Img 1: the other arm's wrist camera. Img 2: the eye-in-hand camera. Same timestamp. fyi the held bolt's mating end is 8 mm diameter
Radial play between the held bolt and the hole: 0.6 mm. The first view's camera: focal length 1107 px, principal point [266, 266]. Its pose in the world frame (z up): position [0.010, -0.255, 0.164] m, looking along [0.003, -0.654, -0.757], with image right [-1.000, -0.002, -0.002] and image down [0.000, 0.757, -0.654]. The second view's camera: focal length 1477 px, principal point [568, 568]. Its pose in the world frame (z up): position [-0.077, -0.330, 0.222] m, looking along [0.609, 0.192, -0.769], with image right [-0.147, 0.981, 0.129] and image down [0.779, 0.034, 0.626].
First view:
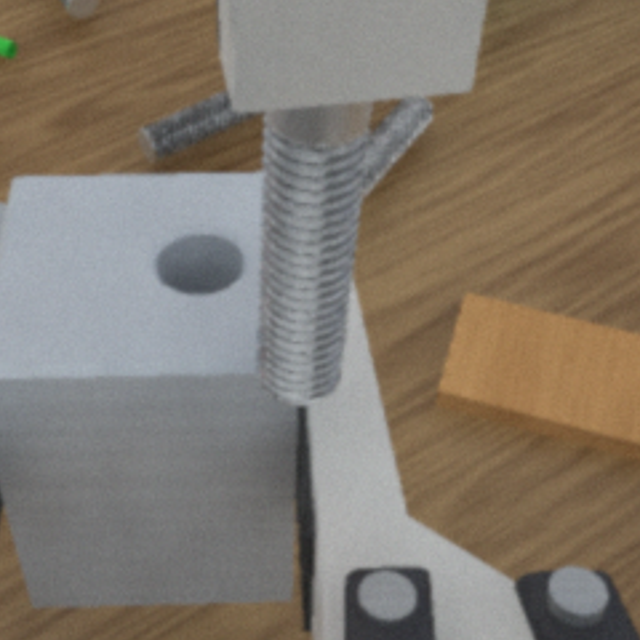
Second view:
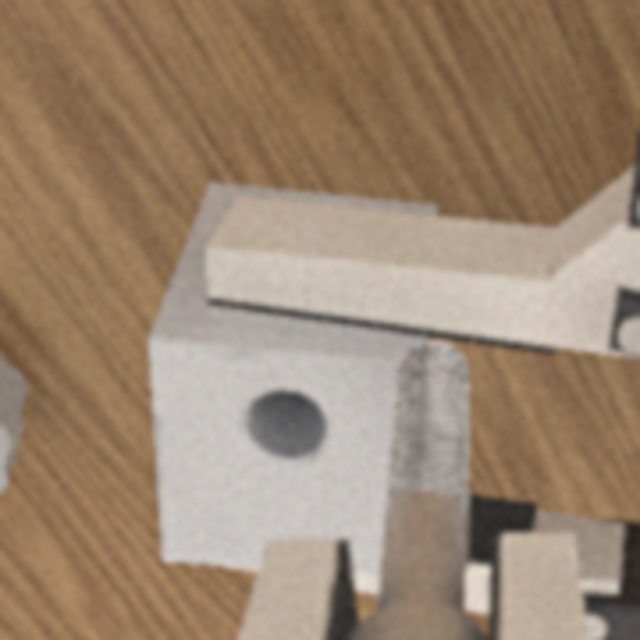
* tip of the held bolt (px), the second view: [434, 370]
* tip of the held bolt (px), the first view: [298, 374]
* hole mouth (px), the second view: [286, 428]
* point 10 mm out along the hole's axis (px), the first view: [195, 182]
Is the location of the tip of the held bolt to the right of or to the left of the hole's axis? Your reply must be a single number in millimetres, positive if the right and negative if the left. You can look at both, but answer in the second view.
15.2
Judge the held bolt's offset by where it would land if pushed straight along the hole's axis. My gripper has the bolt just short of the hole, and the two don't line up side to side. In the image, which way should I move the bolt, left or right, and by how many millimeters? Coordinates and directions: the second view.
Left, 15.2 mm
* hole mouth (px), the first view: [200, 258]
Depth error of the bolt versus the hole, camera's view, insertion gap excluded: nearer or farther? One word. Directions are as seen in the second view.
nearer
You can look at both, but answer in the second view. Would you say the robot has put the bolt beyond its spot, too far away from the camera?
No
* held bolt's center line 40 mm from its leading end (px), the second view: [422, 591]
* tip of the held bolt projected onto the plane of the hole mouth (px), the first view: [298, 376]
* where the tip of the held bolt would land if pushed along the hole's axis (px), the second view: [434, 369]
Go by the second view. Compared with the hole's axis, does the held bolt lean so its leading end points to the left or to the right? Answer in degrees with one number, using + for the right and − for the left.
-1
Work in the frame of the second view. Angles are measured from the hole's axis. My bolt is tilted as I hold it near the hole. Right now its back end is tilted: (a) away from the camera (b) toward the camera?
b
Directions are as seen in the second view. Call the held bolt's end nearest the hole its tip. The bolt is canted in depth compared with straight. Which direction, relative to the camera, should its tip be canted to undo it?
Toward the camera
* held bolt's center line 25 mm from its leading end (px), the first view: [314, 161]
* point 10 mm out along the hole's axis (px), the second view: [274, 478]
